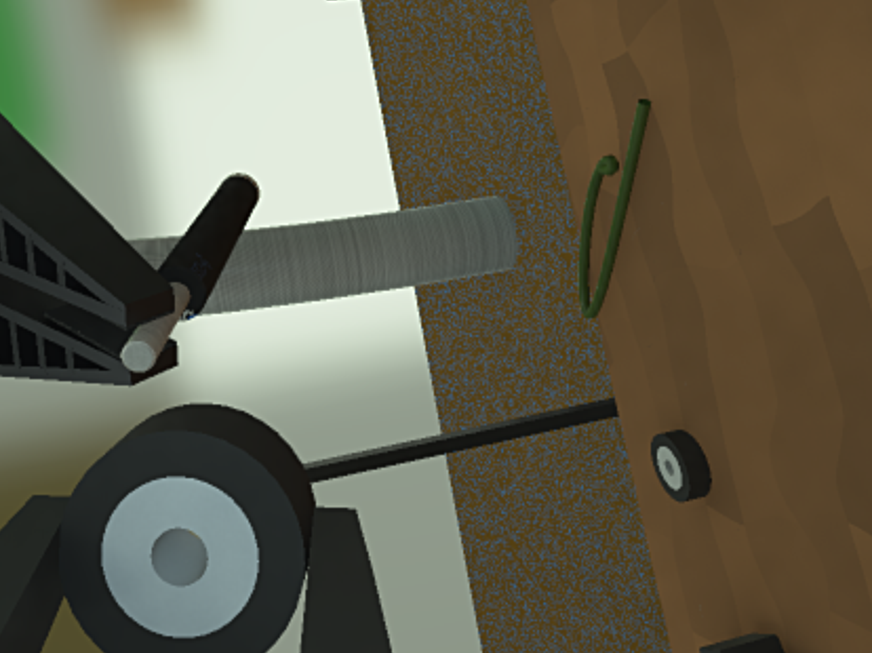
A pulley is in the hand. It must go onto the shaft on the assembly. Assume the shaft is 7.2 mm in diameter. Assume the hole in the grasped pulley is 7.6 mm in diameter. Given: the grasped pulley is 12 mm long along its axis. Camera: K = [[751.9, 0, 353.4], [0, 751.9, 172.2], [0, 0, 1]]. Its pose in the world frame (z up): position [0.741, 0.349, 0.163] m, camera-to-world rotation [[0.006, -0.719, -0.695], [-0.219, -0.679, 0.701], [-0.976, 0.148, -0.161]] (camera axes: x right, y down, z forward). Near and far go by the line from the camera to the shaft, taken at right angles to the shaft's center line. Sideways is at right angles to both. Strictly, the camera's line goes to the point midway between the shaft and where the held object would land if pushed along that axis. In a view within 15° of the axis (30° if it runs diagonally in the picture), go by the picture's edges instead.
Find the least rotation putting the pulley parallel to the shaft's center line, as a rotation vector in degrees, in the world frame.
[4, -1, -14]
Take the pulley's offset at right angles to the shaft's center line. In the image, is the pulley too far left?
No
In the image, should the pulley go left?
Yes
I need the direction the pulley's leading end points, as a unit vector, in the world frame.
[-0.69, 0.68, -0.24]
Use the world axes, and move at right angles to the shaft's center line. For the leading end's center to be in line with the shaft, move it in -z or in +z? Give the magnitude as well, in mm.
+z, 24.2 mm
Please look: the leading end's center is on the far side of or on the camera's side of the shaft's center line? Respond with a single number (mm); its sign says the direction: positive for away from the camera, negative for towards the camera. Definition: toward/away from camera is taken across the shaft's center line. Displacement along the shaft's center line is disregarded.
-11.6
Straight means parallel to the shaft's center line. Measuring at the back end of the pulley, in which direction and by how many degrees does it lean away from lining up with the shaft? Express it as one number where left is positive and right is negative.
+9°
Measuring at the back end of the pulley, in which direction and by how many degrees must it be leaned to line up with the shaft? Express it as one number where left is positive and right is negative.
-9°
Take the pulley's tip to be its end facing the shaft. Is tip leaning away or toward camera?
away
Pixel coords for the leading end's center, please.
[206, 513]
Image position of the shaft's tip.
[137, 357]
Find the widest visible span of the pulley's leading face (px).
227 px
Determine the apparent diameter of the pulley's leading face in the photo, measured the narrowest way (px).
216 px
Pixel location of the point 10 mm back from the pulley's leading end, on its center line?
[185, 547]
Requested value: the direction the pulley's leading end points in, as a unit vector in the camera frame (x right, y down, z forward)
[0.08, 0.00, 1.00]
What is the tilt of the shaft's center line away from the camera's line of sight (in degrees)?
32°
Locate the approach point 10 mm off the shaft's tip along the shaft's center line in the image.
[122, 382]
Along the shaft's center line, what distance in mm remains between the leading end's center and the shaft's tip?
49.1 mm
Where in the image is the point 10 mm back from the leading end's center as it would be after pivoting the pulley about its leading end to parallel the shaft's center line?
[190, 565]
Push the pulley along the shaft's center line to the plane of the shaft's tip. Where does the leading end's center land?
[255, 353]
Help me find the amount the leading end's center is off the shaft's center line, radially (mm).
24.8 mm
